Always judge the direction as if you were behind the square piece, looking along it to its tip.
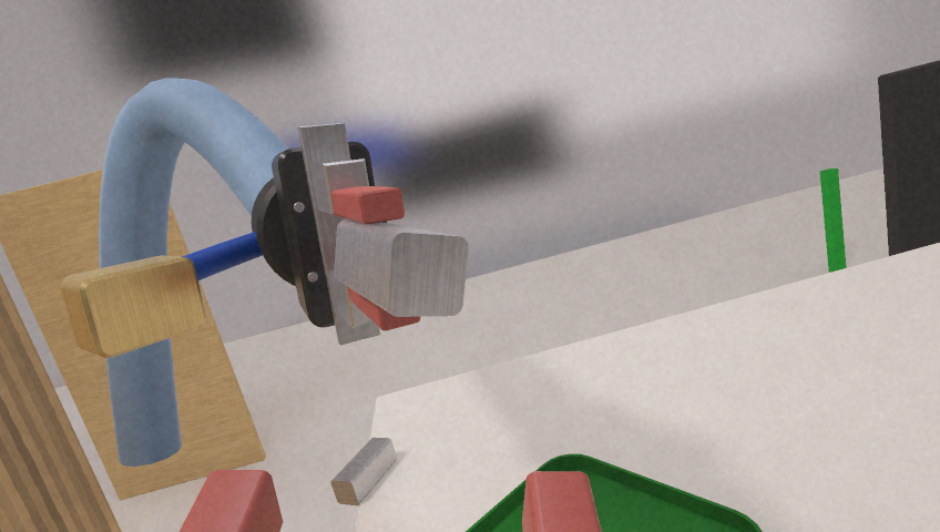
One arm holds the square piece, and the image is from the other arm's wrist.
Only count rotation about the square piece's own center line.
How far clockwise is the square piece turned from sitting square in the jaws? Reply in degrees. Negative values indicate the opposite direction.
-14
